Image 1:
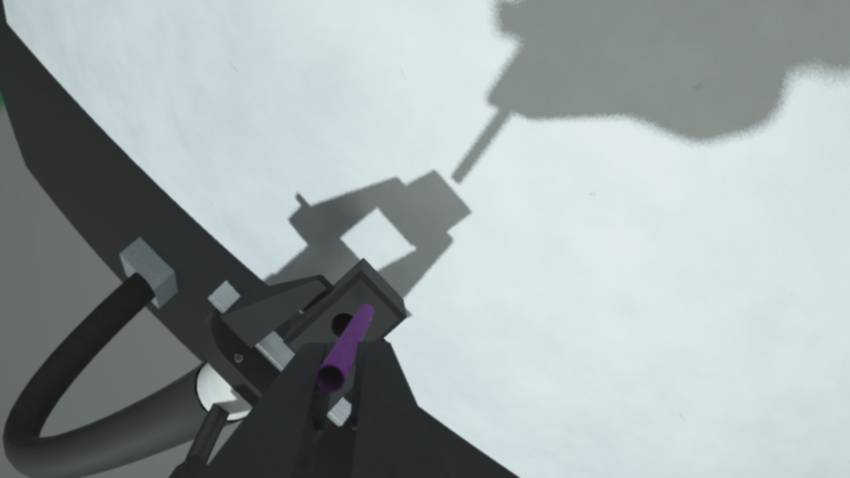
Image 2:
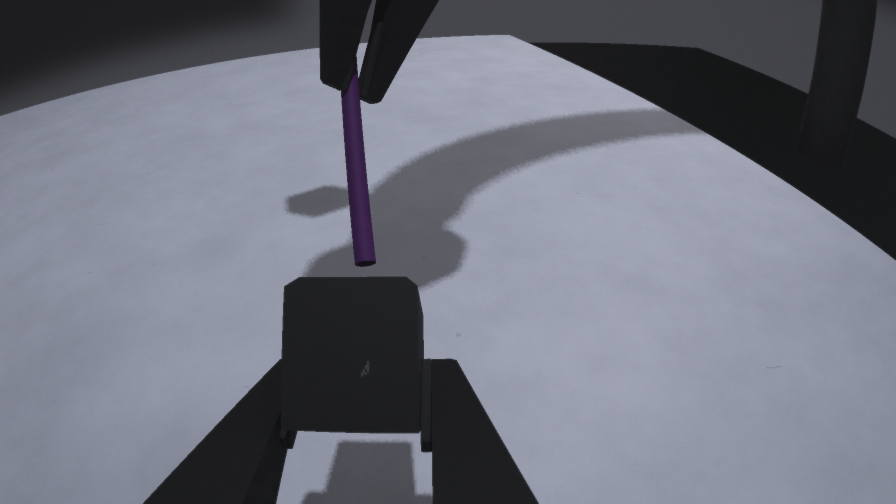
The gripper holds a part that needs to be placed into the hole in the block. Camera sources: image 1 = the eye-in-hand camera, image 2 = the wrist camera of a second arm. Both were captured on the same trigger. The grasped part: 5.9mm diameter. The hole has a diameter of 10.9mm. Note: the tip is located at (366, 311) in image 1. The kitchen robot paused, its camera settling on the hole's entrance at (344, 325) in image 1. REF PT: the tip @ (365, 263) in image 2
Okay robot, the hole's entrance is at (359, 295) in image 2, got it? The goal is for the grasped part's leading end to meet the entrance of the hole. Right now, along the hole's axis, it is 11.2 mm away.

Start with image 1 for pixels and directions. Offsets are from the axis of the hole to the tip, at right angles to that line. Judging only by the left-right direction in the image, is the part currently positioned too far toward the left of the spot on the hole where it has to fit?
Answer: No
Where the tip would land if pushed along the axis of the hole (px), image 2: (364, 303)
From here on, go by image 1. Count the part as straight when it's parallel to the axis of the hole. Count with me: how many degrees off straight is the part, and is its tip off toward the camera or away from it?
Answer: 6 degrees, away from the camera.
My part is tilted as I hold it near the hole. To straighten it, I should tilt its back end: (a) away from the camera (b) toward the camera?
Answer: a
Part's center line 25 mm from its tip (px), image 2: (357, 181)
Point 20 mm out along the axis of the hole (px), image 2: (361, 218)
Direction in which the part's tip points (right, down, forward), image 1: [-0.03, -0.01, 1.00]
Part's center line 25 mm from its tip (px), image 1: (359, 324)
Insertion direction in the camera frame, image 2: [0.02, 0.97, -0.25]
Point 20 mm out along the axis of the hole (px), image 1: (340, 342)
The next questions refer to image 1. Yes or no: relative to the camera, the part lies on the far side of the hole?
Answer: No
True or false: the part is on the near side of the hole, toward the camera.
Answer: True
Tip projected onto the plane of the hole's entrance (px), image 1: (367, 303)
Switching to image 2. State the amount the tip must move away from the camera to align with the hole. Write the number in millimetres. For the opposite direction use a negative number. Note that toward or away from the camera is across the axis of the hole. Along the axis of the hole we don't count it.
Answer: -13.0
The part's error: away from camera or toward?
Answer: Away from the camera.
